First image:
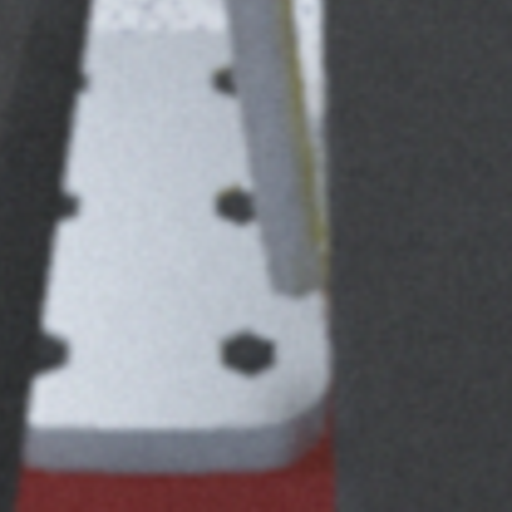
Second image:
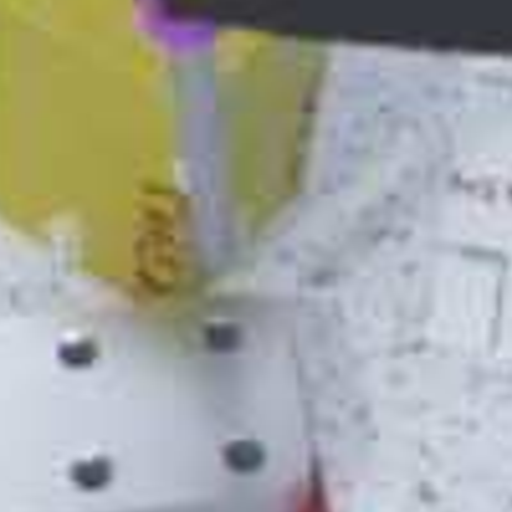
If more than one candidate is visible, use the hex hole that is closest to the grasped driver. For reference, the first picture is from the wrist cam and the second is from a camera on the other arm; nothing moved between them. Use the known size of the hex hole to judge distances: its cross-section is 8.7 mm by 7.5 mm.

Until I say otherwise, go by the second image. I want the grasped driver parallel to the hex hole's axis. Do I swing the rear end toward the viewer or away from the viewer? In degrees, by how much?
away, 6°

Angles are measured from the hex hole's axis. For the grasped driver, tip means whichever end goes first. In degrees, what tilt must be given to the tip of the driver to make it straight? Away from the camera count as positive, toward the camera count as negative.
-6°

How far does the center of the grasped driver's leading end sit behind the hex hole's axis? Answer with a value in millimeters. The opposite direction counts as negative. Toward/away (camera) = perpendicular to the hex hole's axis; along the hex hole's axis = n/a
7

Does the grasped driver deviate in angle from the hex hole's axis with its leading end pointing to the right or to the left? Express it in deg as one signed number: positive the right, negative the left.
4
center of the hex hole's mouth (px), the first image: (249, 351)
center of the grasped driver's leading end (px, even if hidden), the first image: (297, 281)
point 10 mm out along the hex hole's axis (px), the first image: (248, 314)
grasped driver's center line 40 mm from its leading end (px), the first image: (267, 69)
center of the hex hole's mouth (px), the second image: (222, 334)
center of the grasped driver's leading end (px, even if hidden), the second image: (215, 256)
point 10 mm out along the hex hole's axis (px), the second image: (222, 304)
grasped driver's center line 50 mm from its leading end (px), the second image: (197, 95)
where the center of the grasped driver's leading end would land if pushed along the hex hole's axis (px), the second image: (215, 309)
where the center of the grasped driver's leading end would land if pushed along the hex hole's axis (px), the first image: (296, 348)
